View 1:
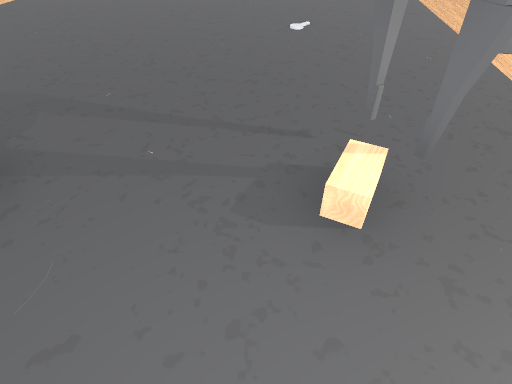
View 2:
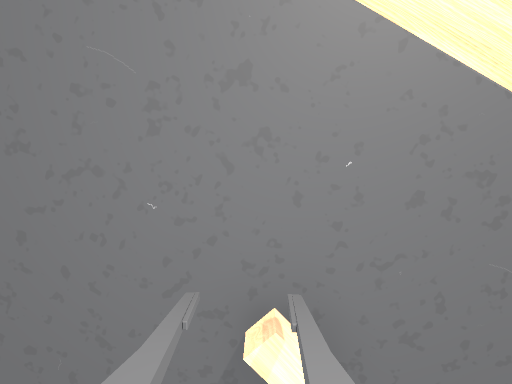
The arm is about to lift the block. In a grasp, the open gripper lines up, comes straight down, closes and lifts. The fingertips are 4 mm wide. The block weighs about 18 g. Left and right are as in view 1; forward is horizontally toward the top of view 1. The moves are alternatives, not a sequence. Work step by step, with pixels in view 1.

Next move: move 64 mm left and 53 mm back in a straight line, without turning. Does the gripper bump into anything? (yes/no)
Path of the gripper's tip: (393, 135) to (308, 181)
Height above the table: 19 mm to 19 mm
After 38 mm, a finger hits the block at (379, 171).
Answer: yes

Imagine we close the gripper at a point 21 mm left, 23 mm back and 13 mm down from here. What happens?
Open fingertips: (347, 152) and (389, 192)
Their height above the table: 6 mm
Way in: clear.
The fingers overlap it by 17 mm from their tips.
They meet a corner or a slope.
That's too steep for friction to hold.
Answer: It slips out as the fingers close.

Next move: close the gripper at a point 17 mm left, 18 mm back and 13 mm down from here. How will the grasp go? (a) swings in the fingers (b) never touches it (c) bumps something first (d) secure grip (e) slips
Open fingertips: (351, 148) and (392, 187)
Their height above the table: 6 mm
Way in: clear.
The fingers overlap it by 17 mm from their tips.
They meet a corner or a slope.
That's too steep for friction to hold.
Answer: e
